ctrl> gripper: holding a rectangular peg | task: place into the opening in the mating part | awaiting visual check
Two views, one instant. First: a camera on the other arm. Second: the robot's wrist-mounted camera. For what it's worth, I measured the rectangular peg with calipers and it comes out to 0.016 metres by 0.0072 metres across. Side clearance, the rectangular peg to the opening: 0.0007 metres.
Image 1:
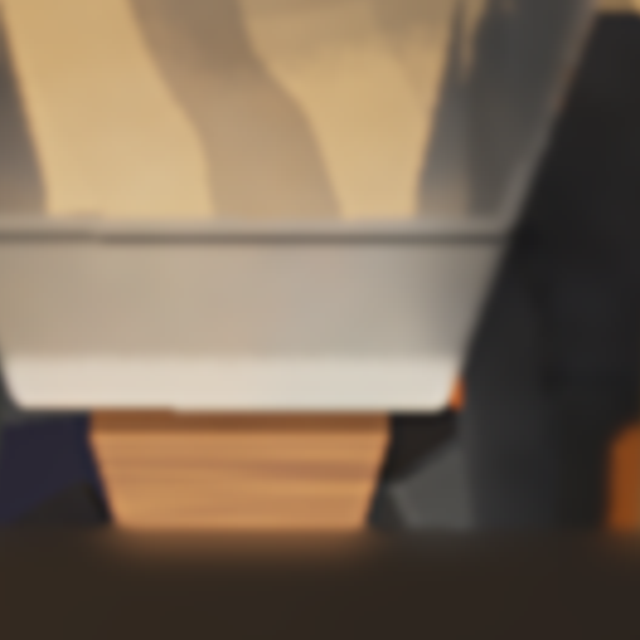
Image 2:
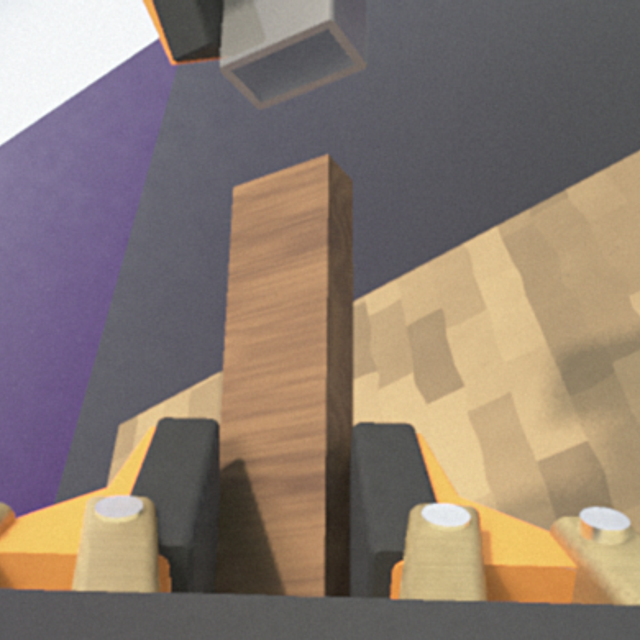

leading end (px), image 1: (239, 367)
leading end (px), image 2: (292, 184)
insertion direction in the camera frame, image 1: [-0.02, -0.34, -0.94]
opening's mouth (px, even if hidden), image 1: (230, 283)
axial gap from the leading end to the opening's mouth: 21.3 mm
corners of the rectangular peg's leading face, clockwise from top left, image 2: (233, 187), (328, 154), (353, 181), (260, 211)
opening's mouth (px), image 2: (292, 67)
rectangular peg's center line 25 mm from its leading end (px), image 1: (239, 447)

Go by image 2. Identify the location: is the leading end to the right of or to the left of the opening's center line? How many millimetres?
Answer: 0.5 mm right

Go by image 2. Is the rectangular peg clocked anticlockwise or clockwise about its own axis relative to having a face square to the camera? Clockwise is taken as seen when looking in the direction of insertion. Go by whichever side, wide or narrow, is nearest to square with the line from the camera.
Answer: anticlockwise
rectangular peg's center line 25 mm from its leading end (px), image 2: (288, 339)
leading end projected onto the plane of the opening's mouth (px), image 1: (238, 276)
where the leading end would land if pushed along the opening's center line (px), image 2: (295, 68)
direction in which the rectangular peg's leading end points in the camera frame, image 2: [0.03, -0.93, 0.37]
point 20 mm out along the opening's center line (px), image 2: (289, 176)
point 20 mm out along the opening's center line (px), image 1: (232, 368)

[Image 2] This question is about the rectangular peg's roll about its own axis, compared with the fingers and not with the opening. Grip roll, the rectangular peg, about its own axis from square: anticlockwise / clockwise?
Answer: anticlockwise
